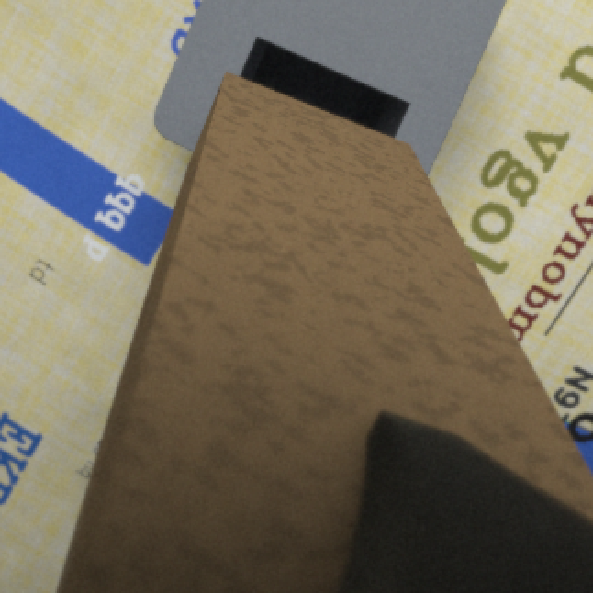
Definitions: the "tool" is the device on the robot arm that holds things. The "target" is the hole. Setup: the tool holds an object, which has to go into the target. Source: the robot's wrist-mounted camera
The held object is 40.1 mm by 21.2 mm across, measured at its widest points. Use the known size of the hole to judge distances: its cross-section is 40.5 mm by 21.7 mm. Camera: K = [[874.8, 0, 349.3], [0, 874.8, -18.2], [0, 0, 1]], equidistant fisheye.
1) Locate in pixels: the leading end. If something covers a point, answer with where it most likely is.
(298, 154)
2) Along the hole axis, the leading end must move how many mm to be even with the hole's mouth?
Unclear when looking along the axis: probably 17 to 40 mm. A side view would settle it.
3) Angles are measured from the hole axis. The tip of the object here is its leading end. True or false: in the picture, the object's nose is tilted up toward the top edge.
True
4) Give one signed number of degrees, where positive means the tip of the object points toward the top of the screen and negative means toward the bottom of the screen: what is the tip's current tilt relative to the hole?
5
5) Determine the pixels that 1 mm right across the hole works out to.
4.1
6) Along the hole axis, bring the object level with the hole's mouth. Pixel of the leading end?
(307, 126)
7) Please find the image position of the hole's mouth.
(315, 110)
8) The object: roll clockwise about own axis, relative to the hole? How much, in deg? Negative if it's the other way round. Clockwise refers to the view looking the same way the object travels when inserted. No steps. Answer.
-1
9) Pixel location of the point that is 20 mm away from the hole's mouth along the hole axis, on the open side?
(312, 123)
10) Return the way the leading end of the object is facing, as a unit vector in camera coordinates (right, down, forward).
[-0.08, -0.09, 0.99]
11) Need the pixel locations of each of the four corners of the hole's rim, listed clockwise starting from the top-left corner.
(256, 36), (410, 103), (374, 183), (221, 116)
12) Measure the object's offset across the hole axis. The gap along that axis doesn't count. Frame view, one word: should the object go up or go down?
up
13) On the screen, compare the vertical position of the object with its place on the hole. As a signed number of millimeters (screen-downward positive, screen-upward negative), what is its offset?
+3.9 mm
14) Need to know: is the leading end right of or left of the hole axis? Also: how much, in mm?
Left, 2.1 mm
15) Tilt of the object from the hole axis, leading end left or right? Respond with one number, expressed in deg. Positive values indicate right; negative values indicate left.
-5
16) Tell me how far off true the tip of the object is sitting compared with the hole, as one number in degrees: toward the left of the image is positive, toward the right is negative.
5°
